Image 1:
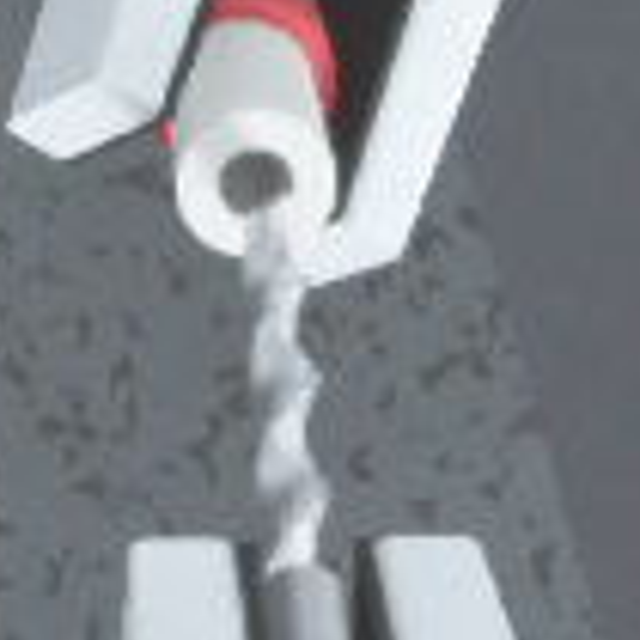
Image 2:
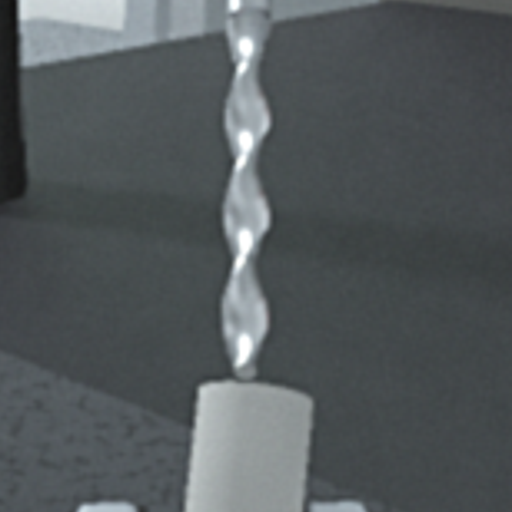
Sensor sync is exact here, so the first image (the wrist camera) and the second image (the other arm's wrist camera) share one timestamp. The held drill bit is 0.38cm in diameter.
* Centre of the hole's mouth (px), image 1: x=256, y=185
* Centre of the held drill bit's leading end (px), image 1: x=269, y=213
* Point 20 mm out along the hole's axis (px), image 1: x=282, y=326
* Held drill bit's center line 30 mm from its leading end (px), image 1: x=296, y=538
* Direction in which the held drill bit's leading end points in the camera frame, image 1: [0.10, -0.48, 0.87]
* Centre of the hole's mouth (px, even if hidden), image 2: x=255, y=396
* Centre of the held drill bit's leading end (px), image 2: x=244, y=371
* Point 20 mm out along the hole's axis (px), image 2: x=280, y=166
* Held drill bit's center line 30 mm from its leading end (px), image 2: x=248, y=59
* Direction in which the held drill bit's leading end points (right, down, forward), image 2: [-0.08, 0.90, -0.43]
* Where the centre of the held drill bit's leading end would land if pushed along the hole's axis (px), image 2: x=242, y=395
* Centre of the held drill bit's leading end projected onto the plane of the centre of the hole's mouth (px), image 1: x=267, y=200
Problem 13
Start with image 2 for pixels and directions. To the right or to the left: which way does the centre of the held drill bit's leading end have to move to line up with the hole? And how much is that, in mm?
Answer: Right, 1.1 mm
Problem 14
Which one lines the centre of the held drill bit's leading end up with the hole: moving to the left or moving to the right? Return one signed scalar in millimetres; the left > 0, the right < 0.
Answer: -1.1
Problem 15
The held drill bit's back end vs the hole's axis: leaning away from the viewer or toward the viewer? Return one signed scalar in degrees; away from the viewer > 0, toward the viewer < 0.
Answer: +8
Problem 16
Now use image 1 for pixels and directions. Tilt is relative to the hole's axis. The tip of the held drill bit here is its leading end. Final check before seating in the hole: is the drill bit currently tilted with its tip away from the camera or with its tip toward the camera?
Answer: It is tilted with its tip 9° toward the camera.
